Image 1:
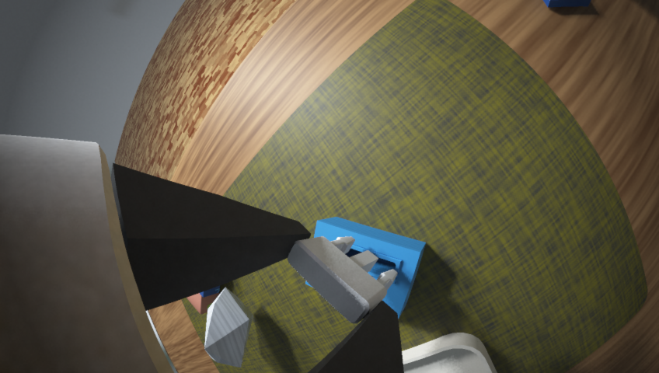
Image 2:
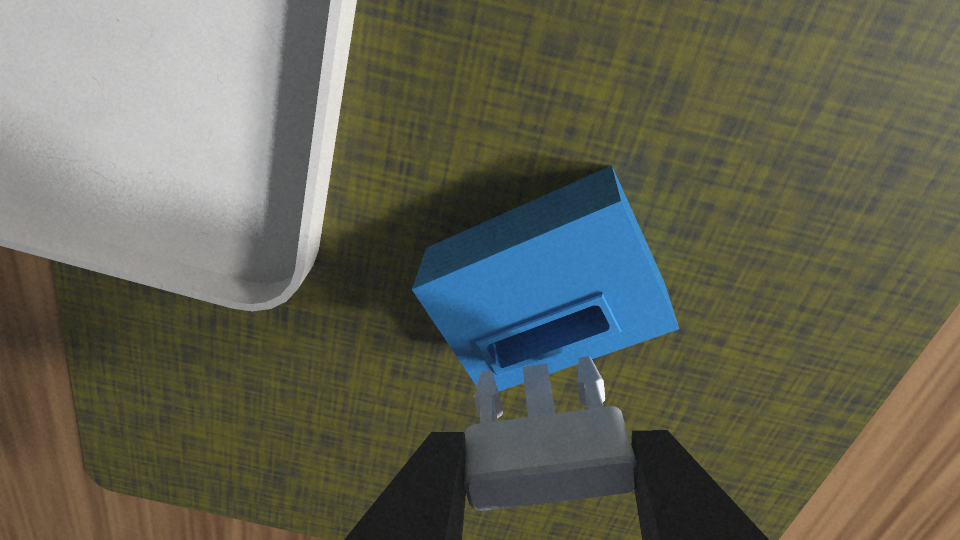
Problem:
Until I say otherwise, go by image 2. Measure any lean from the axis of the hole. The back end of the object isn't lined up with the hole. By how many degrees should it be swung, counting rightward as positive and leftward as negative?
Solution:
-5°
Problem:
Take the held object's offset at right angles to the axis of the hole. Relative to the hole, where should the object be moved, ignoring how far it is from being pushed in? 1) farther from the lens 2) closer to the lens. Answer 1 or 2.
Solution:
2
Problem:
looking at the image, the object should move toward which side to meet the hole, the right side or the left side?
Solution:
the right side
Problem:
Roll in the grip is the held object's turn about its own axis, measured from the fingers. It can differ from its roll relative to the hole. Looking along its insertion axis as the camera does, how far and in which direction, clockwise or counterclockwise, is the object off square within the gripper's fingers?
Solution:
It's 5° counterclockwise off square in the fingers.
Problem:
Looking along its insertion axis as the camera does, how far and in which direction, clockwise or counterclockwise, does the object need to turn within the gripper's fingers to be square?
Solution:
It needs to turn 5° clockwise in the fingers.
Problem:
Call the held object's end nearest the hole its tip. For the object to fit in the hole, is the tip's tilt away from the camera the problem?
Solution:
Yes
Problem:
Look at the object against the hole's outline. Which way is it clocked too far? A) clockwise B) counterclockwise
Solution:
A
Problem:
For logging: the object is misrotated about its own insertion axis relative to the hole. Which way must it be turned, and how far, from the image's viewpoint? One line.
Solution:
counterclockwise 18 degrees
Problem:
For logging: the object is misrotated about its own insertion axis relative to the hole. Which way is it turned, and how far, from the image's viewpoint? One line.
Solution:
clockwise 18 degrees
